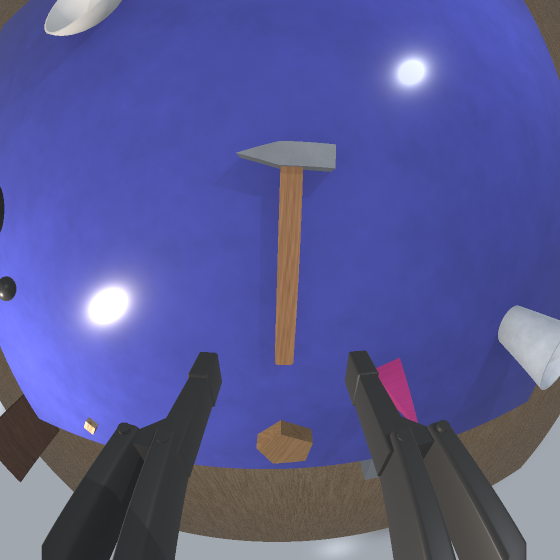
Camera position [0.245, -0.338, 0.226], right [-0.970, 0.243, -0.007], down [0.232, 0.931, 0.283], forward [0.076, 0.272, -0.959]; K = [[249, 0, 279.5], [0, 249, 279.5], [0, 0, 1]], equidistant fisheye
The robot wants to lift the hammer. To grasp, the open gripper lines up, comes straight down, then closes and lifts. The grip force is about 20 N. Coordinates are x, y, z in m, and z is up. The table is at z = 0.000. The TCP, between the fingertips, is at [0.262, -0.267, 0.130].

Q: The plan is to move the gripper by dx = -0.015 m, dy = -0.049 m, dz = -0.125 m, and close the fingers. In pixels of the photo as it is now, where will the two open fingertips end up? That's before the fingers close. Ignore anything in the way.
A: [251, 233] and [320, 232]

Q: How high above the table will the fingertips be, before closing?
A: 0.005 m

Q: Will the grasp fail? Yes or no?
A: No

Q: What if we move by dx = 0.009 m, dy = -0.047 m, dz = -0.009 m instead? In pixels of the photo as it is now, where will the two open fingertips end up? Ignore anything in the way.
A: [174, 277] and [306, 275]

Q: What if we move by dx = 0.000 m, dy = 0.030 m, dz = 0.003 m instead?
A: [239, 414] and [352, 411]
